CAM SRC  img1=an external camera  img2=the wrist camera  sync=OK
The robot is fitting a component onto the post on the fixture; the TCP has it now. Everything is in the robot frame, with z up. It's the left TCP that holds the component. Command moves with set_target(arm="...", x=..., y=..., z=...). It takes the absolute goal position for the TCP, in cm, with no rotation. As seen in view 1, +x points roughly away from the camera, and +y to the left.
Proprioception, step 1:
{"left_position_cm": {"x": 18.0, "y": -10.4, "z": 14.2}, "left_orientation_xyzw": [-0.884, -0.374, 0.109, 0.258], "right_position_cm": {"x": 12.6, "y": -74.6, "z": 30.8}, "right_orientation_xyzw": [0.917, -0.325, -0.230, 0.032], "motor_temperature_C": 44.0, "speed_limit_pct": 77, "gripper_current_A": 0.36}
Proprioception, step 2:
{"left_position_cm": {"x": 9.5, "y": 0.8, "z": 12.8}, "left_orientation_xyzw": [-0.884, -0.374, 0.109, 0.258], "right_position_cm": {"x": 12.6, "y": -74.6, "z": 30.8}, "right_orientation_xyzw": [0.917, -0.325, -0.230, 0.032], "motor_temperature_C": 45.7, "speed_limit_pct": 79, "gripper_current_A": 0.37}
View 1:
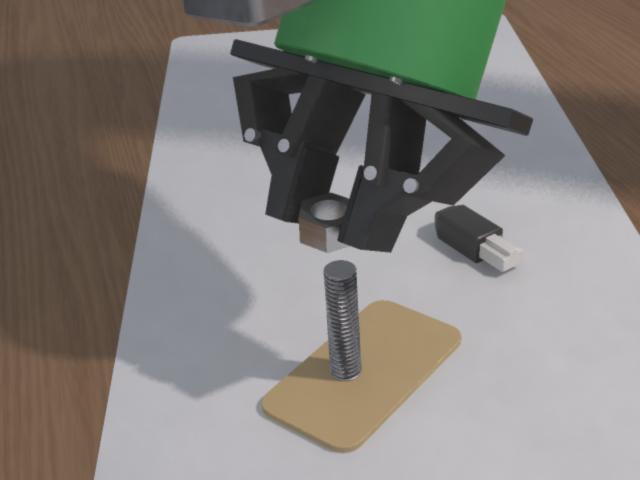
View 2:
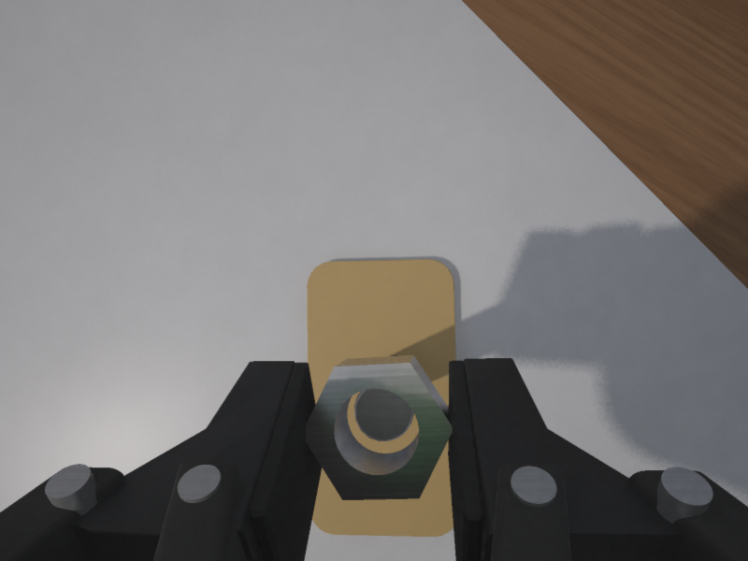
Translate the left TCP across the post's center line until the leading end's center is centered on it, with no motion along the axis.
set_target(arm="left", x=9.6, y=0.5, z=12.8)
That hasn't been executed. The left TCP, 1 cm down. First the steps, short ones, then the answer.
Now at {"x": 9.5, "y": 0.8, "z": 12.8}
Move by {"x": 0.0, "y": 0.0, "z": -1.0}
x: 9.5 + 0.0 = 9.5
y: 0.8 + 0.0 = 0.8
z: 12.8 - 1.0 = 11.8
So: set_target(arm="left", x=9.5, y=0.8, z=11.8)
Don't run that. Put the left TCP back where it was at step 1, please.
set_target(arm="left", x=18.0, y=-10.4, z=14.2)
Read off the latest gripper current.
0.37 A
